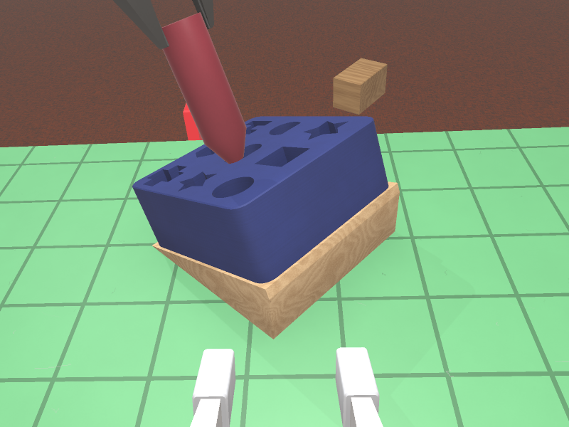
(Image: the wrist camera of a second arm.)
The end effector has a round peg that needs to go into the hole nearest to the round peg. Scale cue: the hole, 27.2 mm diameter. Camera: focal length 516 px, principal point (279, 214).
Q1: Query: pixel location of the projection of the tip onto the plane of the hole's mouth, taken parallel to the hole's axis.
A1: (244, 183)

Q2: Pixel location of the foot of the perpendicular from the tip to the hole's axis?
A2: (224, 163)

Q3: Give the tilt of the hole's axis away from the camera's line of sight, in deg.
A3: 69.6°

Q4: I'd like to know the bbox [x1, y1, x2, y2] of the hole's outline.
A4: [211, 176, 254, 197]

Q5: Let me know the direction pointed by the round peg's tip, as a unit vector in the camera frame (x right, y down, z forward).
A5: [0.34, 0.85, 0.40]

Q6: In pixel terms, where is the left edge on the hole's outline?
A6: (211, 194)

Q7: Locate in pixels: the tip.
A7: (235, 159)

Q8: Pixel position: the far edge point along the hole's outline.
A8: (230, 179)

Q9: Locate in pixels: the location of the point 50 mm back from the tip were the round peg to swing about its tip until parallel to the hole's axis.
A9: (206, 78)

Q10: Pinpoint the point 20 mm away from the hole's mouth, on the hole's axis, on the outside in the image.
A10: (221, 157)

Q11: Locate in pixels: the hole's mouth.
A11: (232, 187)
